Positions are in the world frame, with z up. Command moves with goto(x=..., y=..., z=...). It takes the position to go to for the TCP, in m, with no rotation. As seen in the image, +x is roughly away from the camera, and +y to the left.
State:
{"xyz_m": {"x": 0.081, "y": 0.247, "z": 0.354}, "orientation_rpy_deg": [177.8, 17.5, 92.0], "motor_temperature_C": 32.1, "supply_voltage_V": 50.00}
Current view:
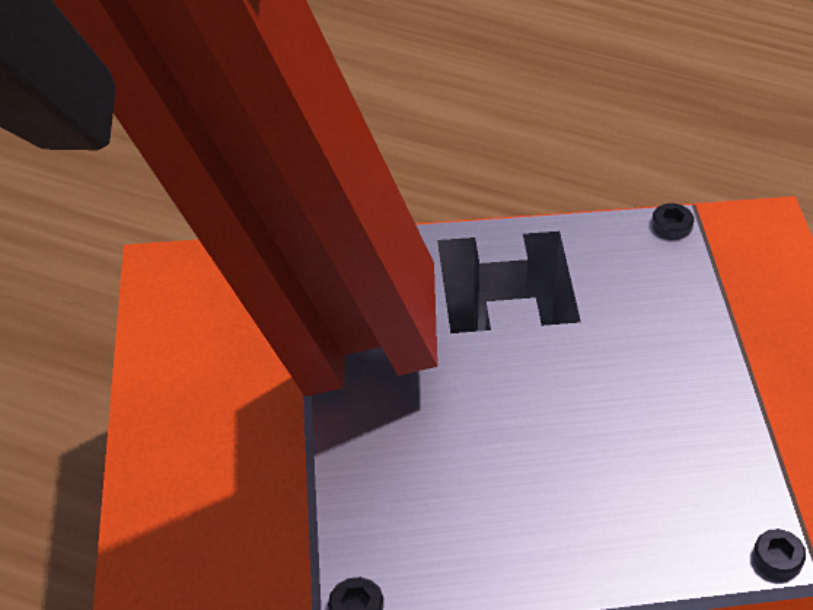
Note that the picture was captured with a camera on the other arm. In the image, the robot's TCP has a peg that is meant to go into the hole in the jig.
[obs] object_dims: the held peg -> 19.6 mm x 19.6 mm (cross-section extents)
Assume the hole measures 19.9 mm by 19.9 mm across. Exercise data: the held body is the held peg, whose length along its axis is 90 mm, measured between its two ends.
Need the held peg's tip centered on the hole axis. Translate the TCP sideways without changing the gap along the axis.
goto(x=0.095, y=0.227, z=0.354)

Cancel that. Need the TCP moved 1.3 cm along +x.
goto(x=0.094, y=0.247, z=0.354)
